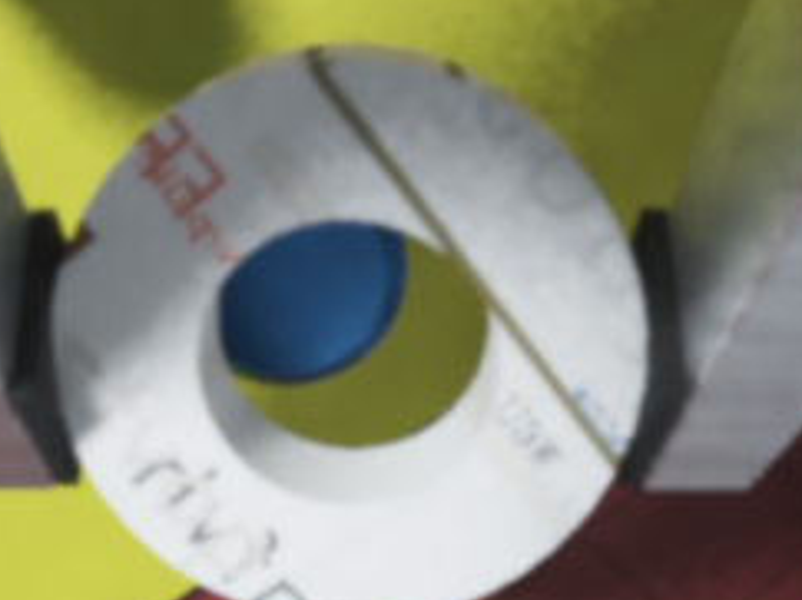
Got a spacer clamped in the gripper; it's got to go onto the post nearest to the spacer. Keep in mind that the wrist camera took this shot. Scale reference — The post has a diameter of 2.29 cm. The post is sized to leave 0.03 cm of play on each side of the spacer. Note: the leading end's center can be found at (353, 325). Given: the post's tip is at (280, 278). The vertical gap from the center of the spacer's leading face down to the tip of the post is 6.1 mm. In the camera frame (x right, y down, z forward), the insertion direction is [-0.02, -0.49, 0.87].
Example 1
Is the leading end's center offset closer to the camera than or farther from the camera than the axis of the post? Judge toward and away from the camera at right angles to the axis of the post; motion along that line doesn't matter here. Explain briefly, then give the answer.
Leading end at (353, 325), post at (280, 278)
Gap along the axis ≈ 6.1 mm
Pushed straight on, it lands at (352, 300)
Its miss has a component of 16.4 px farther from the camera
Scale that way ≈ 10.62 px/mm
Offset = 16.4 / 10.62 = 1.5 mm
Answer: farther

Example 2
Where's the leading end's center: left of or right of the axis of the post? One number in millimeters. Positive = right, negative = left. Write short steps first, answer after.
Leading end at (353, 325), post at (280, 278)
Gap along the axis ≈ 6.1 mm
Pushed straight on, it lands at (352, 300)
Its miss has a component of 73.4 px right
Scale that way ≈ 11.16 px/mm
Offset = 73.4 / 11.16 = 6.6 mm
Answer: 6.6
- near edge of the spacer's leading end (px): (376, 43)
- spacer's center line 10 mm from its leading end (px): (348, 364)
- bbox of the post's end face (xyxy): [175, 173, 385, 375]
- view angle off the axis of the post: 19°
